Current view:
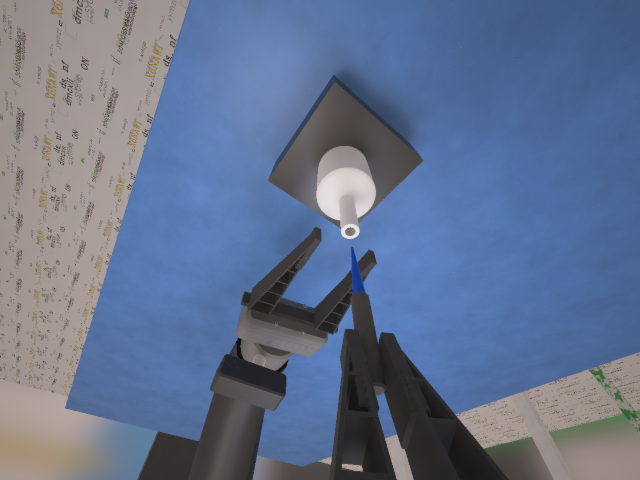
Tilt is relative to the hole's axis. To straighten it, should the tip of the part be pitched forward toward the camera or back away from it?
The tip should be pitched forward toward the camera.

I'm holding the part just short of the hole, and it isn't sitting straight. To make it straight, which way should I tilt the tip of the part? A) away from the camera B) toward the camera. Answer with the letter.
B

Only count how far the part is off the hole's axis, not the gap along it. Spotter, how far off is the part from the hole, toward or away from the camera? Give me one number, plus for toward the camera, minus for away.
+1.7 mm
